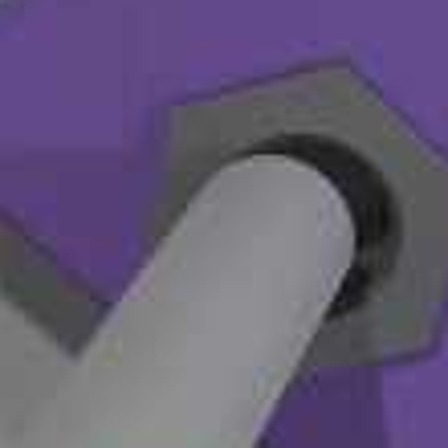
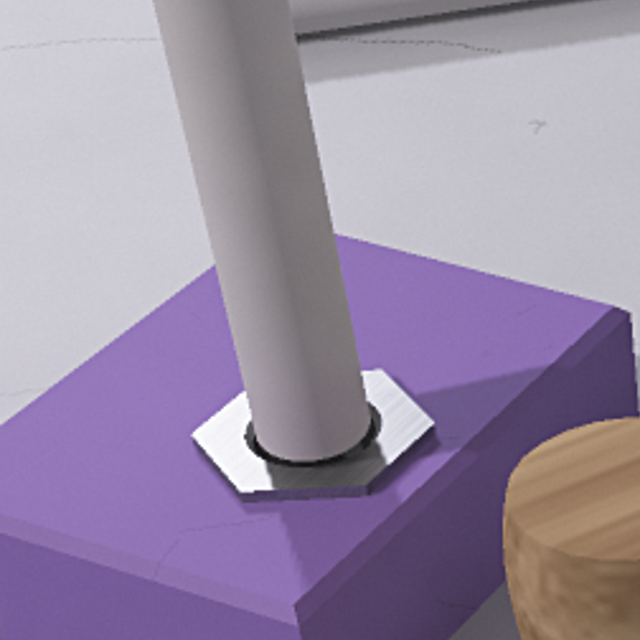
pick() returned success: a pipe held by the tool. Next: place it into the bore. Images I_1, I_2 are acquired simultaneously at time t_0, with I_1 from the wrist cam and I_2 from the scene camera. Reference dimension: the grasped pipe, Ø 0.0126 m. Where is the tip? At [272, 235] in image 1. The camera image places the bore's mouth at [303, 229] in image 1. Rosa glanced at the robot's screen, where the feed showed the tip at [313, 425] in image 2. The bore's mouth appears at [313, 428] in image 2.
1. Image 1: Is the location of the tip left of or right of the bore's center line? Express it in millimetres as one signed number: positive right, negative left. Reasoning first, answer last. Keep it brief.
Tip at [272, 235], bore at [303, 229]
Gap along the axis ≈ 1.9 mm
Pushed straight in, it lands at [274, 227]
Its miss has a component of 28.1 px left
Scale that way ≈ 13.18 px/mm
Offset = 28.1 / 13.18 = 2.1 mm
Answer: -2.1
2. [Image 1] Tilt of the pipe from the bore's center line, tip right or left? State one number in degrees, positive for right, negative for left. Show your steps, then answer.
Tip at [272, 235]
30 mm back along its center line: [186, 370]
If it were straight, that would be at [220, 385]
The difference has a component of 36.9 px left
At about 15.12 px/mm, that's 36.9 / 15.12 = 2.4 mm
Its rear end leans asin(2.4 / 30) = 5° that way, so its tip points right
Answer: 5
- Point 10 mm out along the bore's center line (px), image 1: [289, 274]
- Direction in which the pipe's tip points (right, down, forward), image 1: [0.13, -0.42, 0.90]
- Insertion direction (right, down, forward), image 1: [0.05, -0.46, 0.89]
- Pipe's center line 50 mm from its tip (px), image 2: [226, 27]
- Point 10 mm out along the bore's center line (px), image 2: [300, 353]
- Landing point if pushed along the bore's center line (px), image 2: [315, 439]
